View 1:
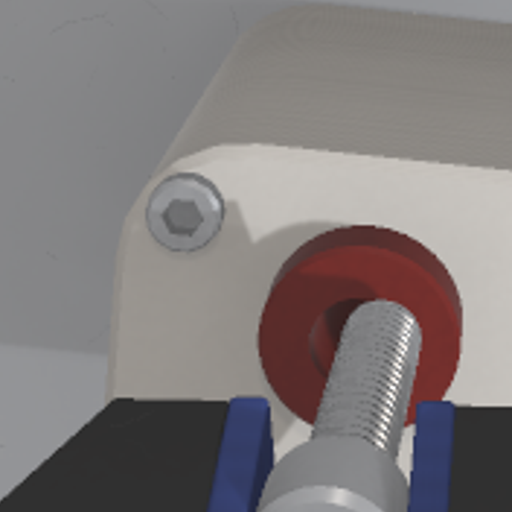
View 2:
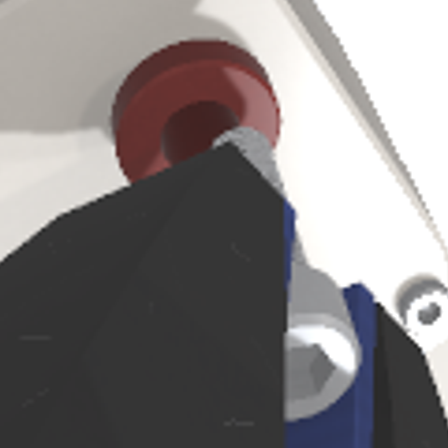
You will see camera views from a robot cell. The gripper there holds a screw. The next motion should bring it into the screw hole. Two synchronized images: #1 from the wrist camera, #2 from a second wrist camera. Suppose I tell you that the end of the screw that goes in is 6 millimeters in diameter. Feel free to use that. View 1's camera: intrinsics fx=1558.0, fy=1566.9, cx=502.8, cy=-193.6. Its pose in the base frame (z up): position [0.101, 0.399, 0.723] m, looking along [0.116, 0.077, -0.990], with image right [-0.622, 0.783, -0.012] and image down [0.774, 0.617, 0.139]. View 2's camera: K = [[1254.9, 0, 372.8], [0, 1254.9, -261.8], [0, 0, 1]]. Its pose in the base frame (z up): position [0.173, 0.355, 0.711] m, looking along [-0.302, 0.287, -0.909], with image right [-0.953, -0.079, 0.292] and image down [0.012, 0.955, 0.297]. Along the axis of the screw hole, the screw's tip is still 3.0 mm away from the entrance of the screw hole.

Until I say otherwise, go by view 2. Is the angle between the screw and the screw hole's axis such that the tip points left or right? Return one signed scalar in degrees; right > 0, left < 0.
2

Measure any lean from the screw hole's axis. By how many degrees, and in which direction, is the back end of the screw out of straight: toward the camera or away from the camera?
2°, toward the camera

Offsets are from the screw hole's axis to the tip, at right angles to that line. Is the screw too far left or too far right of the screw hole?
right

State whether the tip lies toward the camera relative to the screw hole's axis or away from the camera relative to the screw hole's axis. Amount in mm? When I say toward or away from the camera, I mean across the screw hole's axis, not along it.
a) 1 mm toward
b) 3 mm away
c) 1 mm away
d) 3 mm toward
c

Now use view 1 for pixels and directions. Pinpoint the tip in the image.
(382,335)

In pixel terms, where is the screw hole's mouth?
(358,345)

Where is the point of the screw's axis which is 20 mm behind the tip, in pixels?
(341,495)

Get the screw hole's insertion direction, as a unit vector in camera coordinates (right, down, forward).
[0.01, -0.14, 0.99]

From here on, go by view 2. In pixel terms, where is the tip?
(239,154)

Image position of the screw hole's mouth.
(200,136)

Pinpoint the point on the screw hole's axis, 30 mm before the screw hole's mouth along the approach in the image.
(270,382)

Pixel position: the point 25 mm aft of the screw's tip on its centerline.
(294,353)

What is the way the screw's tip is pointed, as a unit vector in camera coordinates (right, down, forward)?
[-0.26, -0.28, 0.93]

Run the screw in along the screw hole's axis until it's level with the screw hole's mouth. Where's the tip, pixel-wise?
(233,134)

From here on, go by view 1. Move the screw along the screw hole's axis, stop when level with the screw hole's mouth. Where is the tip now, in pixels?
(386,317)
